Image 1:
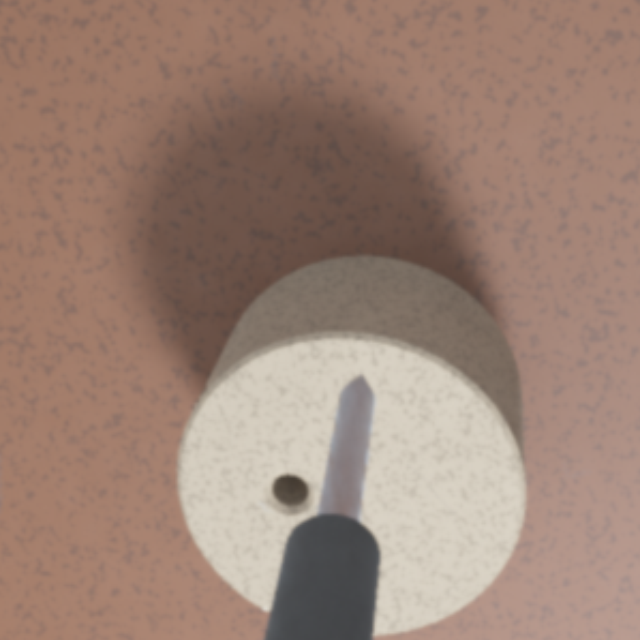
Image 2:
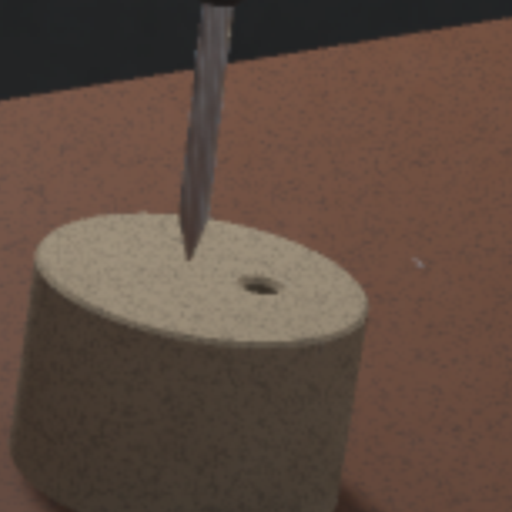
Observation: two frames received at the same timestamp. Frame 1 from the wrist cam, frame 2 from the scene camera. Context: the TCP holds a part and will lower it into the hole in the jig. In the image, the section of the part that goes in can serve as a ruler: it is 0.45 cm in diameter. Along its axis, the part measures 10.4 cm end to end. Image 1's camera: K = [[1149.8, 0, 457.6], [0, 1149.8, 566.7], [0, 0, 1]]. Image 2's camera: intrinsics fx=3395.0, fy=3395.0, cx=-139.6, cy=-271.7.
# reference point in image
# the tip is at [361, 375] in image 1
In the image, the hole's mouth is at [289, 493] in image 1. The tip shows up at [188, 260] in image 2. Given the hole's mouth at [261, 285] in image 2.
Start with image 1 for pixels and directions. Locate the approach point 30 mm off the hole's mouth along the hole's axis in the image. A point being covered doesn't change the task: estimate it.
[252, 612]
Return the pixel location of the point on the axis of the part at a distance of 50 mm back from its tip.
[324, 605]
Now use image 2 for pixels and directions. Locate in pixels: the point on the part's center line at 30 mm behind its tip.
[211, 64]
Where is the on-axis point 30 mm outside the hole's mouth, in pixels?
[290, 100]
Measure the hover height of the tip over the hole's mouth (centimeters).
1.1 cm
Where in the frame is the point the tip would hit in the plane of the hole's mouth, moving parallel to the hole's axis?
[177, 332]
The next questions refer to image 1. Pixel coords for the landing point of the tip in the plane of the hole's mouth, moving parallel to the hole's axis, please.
[369, 341]
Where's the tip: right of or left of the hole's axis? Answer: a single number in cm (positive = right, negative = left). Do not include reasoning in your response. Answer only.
0.5
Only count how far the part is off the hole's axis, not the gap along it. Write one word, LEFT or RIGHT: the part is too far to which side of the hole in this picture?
RIGHT
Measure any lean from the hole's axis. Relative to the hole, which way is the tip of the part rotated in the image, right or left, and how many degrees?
Left, 2 degrees
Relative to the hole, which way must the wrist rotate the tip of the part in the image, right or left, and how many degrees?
Right, 2 degrees
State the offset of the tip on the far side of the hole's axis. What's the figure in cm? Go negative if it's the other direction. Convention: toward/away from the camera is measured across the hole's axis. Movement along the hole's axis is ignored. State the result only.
-2.7
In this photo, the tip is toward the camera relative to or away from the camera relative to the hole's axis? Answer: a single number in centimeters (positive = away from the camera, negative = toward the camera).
-2.7
